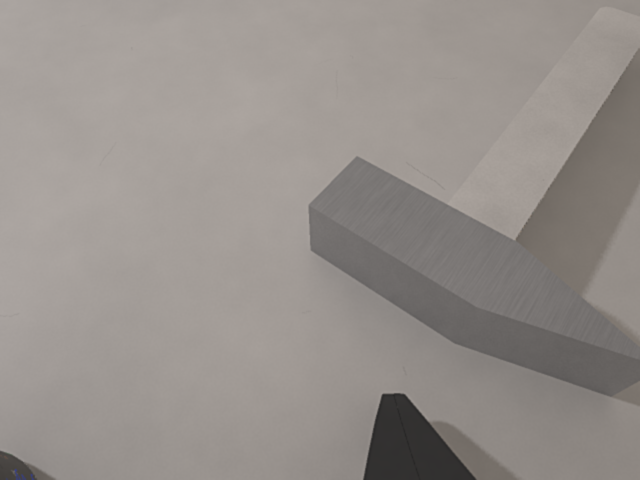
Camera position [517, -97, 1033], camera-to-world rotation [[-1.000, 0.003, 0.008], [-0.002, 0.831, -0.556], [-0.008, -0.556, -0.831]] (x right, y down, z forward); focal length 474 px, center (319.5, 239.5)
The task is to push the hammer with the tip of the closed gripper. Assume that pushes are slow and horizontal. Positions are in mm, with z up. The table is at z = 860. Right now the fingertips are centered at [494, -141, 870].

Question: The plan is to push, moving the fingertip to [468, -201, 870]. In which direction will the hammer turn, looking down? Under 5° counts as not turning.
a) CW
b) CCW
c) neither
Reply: c

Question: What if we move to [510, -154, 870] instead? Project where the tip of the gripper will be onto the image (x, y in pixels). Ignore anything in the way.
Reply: [344, 362]

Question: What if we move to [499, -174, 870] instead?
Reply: [370, 309]

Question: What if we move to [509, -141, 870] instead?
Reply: [346, 400]

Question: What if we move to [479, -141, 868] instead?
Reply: [433, 402]

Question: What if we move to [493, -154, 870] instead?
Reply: [391, 362]

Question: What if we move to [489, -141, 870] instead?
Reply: [406, 400]

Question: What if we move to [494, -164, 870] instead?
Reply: [387, 334]
